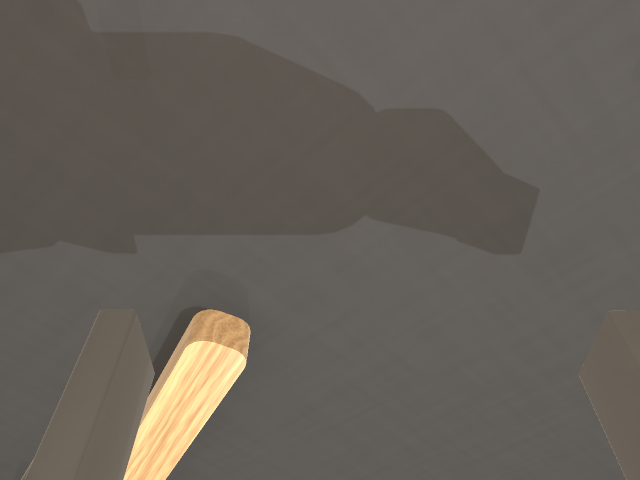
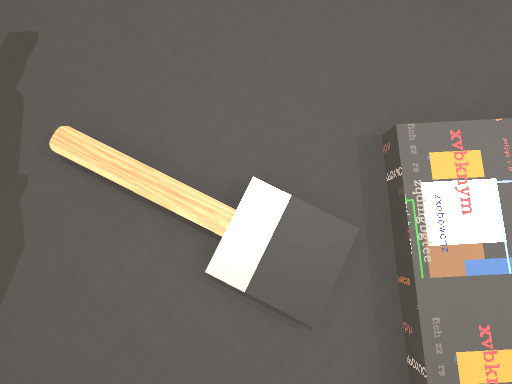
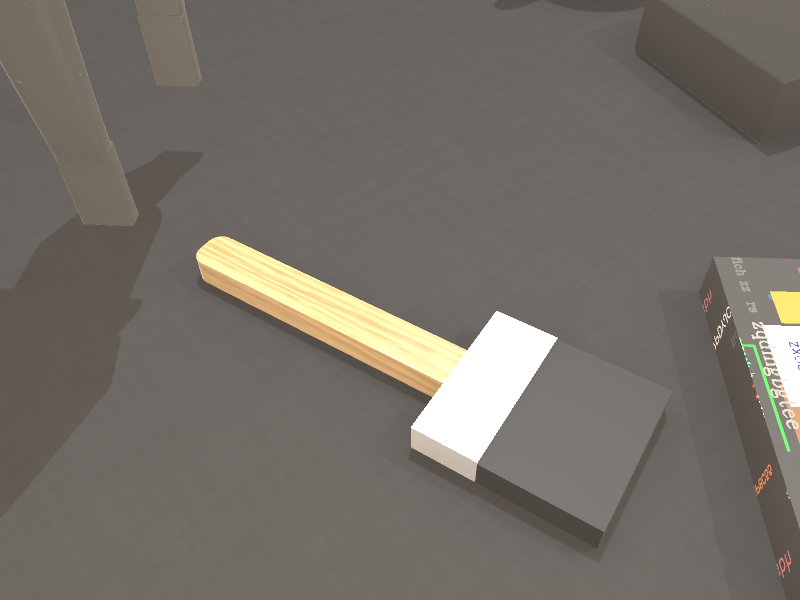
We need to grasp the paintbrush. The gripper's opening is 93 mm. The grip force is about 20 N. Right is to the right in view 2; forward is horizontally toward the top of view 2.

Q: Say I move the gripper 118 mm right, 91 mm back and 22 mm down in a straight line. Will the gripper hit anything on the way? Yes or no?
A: No
